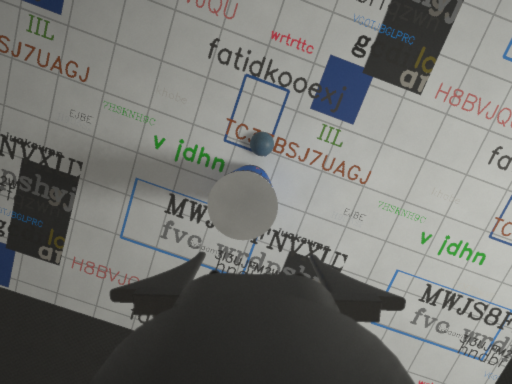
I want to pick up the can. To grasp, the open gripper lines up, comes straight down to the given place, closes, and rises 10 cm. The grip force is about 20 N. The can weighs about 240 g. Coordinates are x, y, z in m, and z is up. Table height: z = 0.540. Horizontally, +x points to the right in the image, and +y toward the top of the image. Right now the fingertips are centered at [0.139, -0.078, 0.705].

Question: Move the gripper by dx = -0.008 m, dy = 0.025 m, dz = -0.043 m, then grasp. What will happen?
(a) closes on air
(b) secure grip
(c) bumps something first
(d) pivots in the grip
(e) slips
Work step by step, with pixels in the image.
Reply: Open fingertips: [207, 202] and [288, 204]
Their height above the table: 0.122 m
Way in: clear.
The fingers overlap it by 0.012 m from their tips.
Width at the pads: 0.052 m
Once gripped, the pads press on it head-on.
Weight: about 240 g
Center of mass: [247, 192], 0.001 m horizontally from the middle of where it's gripped
The pads can hold that.
Answer: b

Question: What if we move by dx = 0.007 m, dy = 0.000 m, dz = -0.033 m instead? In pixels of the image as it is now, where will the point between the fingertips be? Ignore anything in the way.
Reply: [266, 237]

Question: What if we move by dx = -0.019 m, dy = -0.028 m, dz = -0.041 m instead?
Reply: [234, 265]

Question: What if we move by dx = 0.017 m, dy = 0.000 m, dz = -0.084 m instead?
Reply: [275, 218]

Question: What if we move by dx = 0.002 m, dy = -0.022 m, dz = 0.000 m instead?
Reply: [260, 287]
